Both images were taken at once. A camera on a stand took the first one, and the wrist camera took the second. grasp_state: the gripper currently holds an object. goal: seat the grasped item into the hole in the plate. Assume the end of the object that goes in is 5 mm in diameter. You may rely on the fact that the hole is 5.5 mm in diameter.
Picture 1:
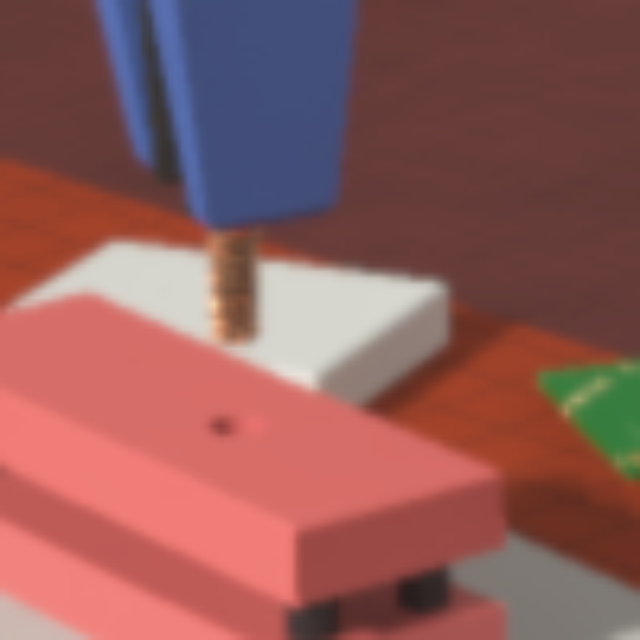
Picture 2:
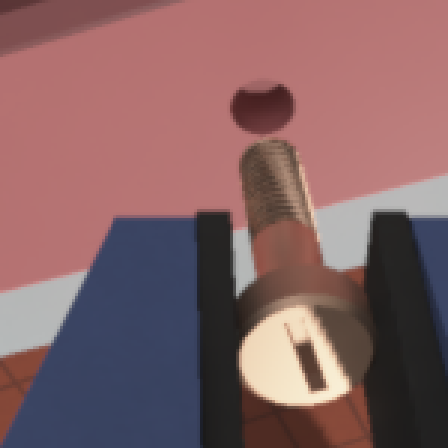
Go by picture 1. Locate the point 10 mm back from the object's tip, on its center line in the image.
(233, 238)

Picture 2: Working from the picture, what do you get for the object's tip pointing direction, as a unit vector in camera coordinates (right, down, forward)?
[-0.04, -0.57, 0.82]

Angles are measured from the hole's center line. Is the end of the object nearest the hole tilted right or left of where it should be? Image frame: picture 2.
left

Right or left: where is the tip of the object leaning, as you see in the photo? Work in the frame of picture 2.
left

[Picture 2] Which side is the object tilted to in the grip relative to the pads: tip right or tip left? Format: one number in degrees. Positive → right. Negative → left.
-2.5

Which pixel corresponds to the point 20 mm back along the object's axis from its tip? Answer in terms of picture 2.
(300, 327)

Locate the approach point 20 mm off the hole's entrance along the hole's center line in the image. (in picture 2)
(278, 248)

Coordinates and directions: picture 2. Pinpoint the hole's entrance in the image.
(262, 107)

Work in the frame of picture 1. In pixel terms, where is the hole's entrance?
(236, 425)

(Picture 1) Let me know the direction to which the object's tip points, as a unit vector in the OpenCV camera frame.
[-0.01, 0.95, 0.31]

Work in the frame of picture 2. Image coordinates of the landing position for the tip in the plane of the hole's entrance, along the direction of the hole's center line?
(262, 106)

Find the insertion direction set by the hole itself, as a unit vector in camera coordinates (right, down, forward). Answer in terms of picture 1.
[0.01, 0.96, 0.27]

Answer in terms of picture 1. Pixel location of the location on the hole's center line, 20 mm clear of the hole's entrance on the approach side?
(230, 226)

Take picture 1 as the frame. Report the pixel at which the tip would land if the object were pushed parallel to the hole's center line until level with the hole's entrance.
(237, 425)

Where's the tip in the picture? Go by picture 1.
(235, 336)

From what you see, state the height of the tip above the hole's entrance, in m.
0.0089 m

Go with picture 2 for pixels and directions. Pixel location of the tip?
(268, 162)
